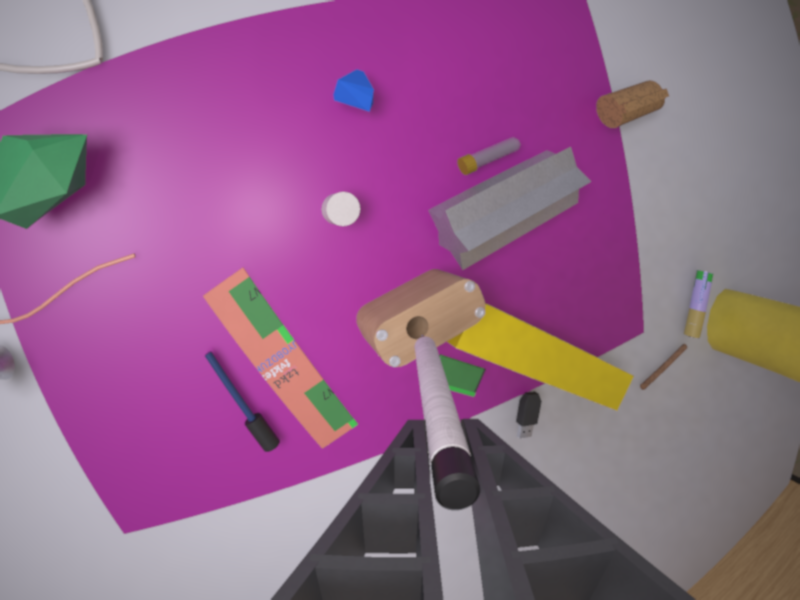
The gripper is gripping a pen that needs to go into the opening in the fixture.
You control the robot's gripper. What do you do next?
Tilt the pen's back end 18° right and 3° down in the image, pivoting on its leading end. Shift the pen 1.8 mm up in the image. Then push it straight in.

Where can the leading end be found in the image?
(422, 335)

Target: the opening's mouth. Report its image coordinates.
(417, 327)

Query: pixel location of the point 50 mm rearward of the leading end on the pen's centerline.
(429, 364)

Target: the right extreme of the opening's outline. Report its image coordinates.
(428, 326)

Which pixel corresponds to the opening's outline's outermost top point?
(417, 316)

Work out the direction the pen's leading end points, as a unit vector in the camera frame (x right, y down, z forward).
[0.00, -0.15, 0.99]

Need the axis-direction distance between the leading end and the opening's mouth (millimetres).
9.8 mm

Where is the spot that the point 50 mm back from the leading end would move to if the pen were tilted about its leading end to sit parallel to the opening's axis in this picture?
(465, 368)

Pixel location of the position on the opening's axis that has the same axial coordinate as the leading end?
(424, 332)

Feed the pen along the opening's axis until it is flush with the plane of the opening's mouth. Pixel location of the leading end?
(416, 331)
